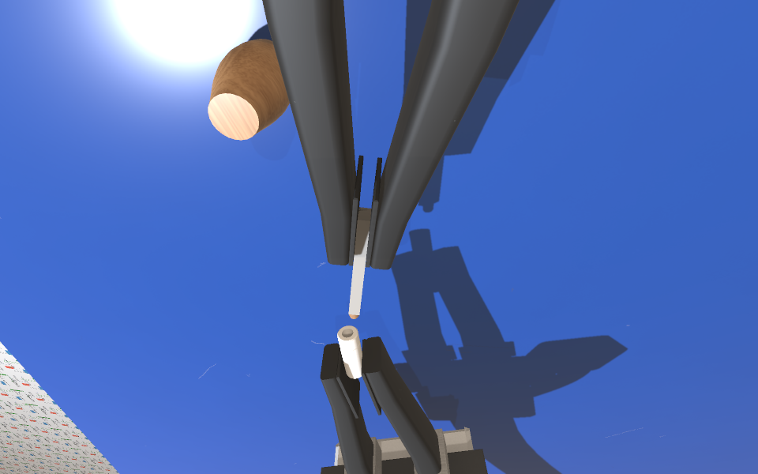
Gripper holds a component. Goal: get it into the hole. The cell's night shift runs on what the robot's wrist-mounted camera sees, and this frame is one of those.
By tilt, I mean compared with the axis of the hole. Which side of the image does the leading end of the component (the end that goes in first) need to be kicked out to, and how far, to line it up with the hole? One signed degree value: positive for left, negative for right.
-12°

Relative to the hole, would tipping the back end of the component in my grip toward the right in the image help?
No

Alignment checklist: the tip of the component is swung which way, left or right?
left

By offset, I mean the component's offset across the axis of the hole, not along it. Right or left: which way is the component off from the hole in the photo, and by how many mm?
Right, 3.6 mm

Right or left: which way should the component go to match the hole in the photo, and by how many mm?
Left, 3.6 mm

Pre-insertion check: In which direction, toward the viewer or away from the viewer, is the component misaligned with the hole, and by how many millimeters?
Toward the viewer, 2.5 mm

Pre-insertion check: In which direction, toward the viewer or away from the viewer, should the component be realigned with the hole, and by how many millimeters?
Away from the viewer, 2.5 mm
